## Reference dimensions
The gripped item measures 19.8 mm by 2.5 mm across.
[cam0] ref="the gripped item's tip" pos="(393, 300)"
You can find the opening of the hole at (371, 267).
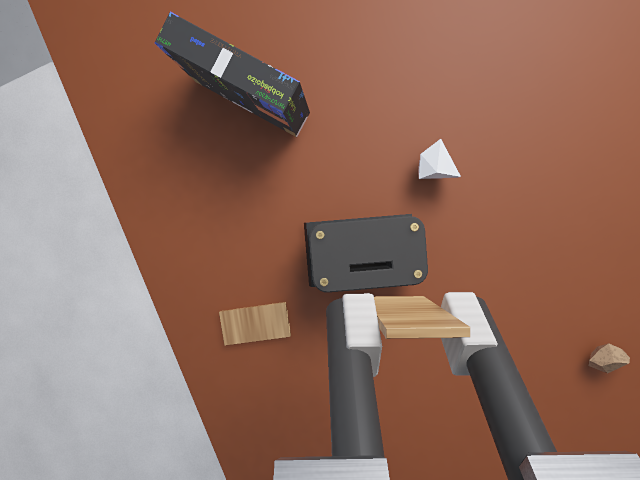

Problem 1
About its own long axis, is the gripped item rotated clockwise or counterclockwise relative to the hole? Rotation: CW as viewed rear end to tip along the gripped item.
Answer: clockwise
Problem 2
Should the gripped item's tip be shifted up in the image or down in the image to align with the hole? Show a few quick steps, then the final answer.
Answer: Tip at (393, 300), hole at (371, 267)
Gap along the axis ≈ 58.6 mm
Pushed straight in, it lands at (369, 276)
Its miss has a component of 9.6 px down in the image
Scale that way ≈ 2.05 px/mm
Offset = 9.6 / 2.05 = 4.7 mm
Answer: up
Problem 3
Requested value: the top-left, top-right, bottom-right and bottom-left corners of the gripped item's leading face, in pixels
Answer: (364, 296), (423, 296), (423, 303), (364, 304)
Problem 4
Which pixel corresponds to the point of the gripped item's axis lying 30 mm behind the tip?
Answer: (417, 322)
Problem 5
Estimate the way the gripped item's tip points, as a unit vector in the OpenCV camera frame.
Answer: [-0.01, -0.04, 1.00]
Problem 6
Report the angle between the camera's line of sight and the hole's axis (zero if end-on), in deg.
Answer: 10 degrees
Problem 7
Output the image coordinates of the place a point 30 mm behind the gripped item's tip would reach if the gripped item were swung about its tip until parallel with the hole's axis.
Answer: (417, 322)
